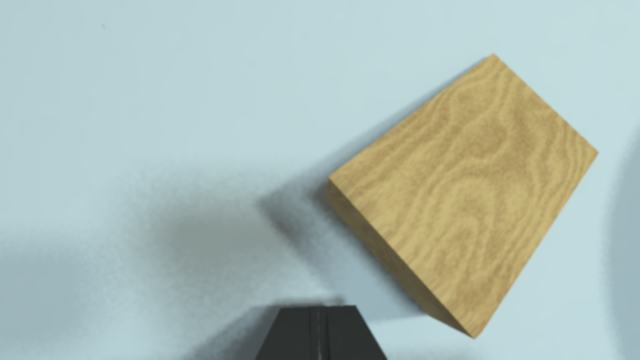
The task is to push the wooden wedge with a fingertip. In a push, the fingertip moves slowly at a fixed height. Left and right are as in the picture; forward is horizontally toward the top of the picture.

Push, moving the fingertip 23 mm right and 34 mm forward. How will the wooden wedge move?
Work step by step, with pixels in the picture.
The push goes from (318, 312) to (400, 186).
In the picture, it goes mostly up.
The center of mass is at (450, 191).
The push's line passes left of the center of mass.
Pushing up, left of the center of mass, turns it clockwise.
Answer: It slides, and turns clockwise by about 10° (seen from above).
